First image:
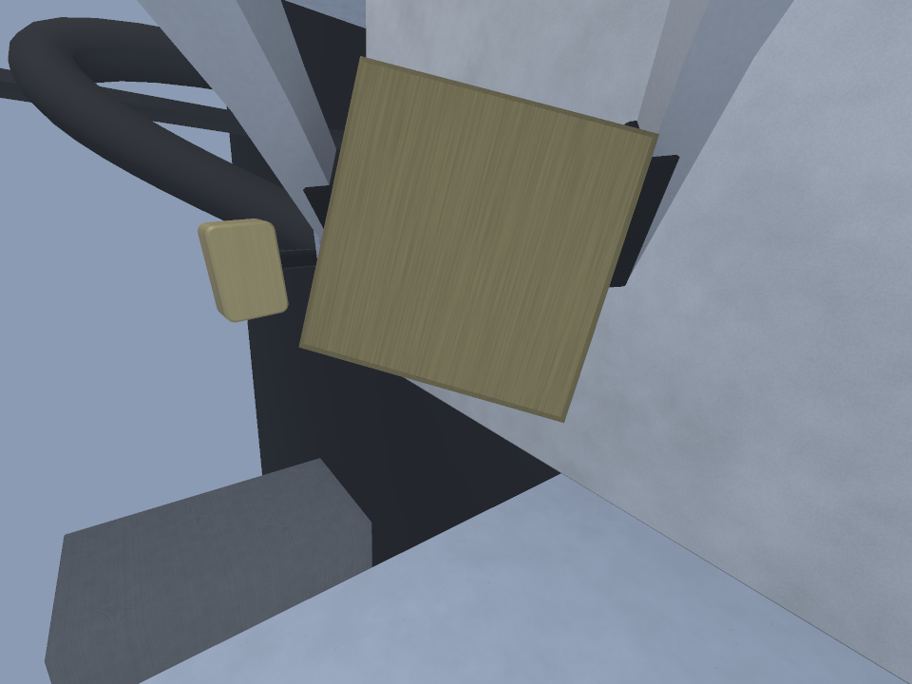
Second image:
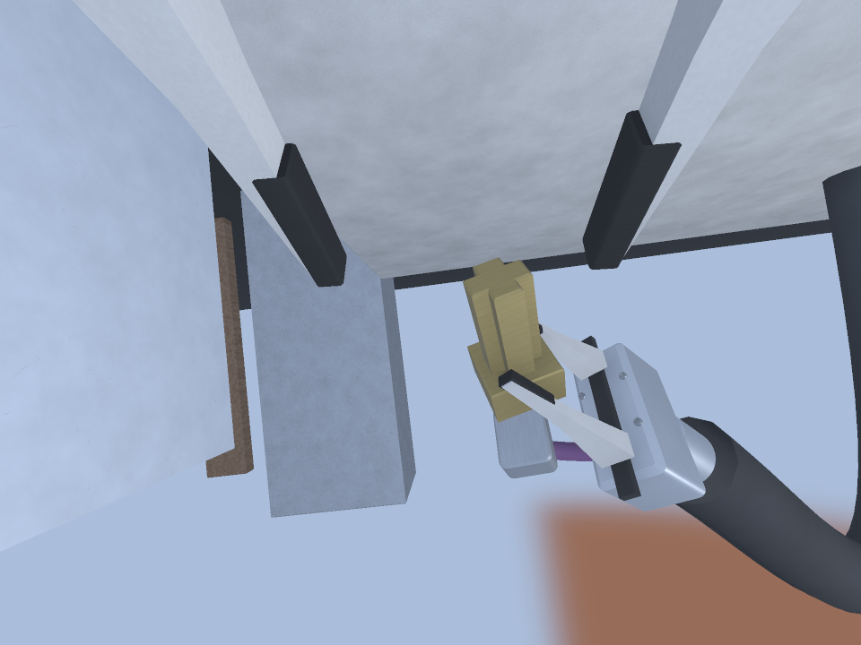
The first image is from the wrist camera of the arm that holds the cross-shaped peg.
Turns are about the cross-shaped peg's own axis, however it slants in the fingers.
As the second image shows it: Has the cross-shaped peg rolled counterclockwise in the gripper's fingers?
yes
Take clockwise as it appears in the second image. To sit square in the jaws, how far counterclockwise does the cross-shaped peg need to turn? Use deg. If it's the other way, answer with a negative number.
-19
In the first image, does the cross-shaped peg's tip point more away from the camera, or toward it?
away
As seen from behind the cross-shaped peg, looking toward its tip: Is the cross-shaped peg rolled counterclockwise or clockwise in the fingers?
clockwise
